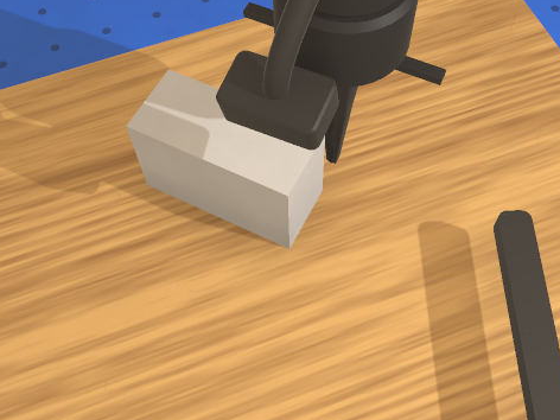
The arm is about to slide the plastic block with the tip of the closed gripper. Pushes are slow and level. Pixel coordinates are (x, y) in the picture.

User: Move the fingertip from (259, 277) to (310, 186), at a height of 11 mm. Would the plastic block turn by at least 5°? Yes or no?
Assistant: Yes

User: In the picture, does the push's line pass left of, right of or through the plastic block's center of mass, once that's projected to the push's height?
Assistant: Right of it

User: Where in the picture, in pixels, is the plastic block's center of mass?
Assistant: (230, 160)

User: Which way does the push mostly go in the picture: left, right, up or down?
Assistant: up
